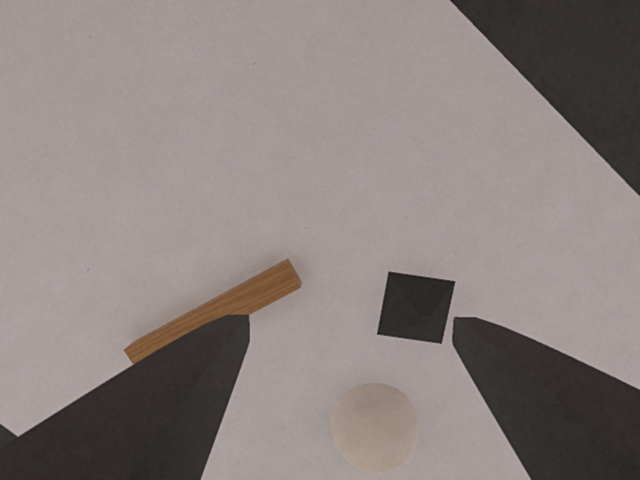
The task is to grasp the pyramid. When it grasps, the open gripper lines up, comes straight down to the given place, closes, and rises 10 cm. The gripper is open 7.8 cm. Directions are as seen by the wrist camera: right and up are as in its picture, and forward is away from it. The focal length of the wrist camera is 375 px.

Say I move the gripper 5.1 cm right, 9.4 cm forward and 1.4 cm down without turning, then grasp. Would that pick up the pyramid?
No
